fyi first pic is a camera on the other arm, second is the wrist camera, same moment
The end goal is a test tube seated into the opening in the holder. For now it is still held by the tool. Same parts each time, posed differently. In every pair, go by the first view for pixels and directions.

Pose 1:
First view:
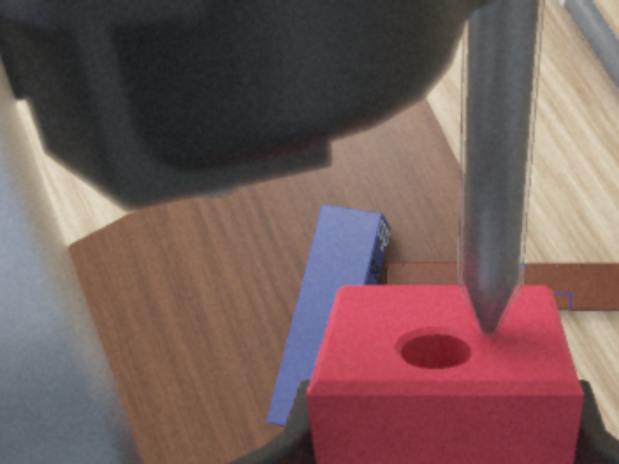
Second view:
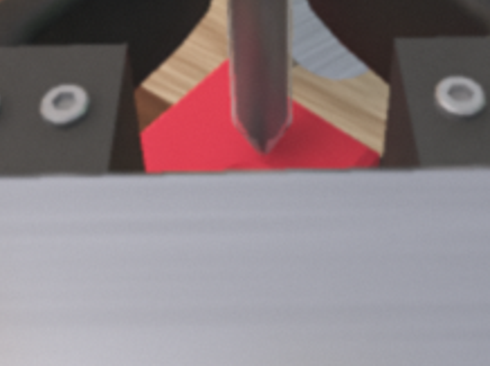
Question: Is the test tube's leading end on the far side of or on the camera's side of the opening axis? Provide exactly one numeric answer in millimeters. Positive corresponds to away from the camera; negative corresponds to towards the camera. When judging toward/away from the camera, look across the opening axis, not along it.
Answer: 4.8

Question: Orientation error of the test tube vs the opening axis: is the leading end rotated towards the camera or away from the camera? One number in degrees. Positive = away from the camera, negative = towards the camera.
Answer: 0

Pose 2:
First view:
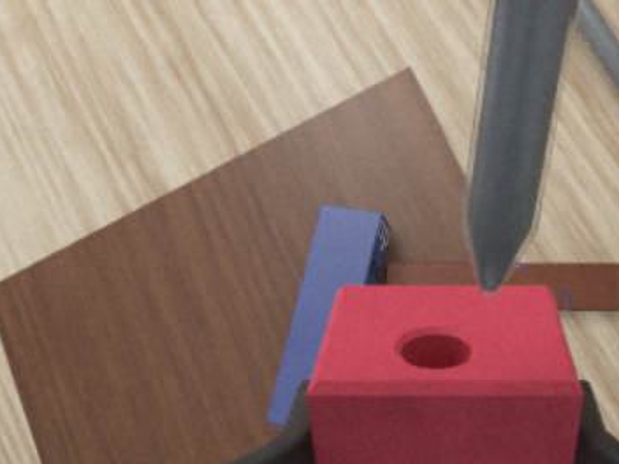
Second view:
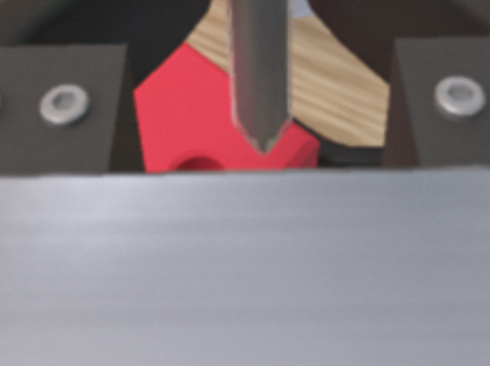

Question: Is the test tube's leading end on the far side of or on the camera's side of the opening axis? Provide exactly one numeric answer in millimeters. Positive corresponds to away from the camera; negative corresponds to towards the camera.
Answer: -9.9

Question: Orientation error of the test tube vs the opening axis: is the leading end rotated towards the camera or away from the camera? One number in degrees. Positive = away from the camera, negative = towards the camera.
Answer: -8

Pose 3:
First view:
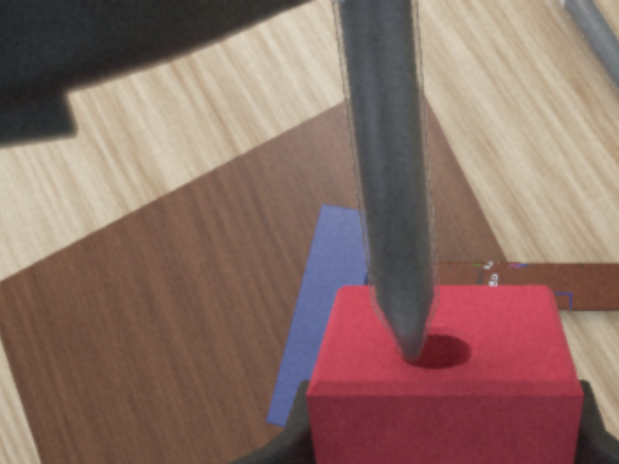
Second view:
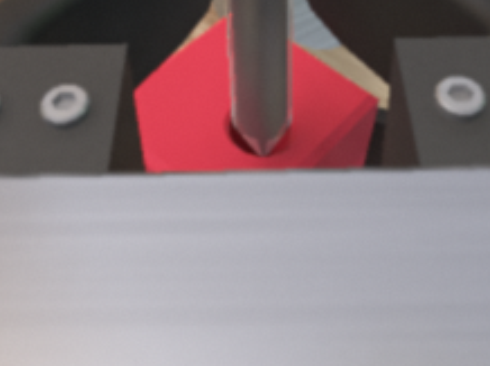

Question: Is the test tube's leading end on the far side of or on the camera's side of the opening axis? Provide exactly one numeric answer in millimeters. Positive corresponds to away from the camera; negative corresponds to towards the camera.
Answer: -4.0

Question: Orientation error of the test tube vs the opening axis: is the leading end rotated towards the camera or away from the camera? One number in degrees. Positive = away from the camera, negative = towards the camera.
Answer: -5
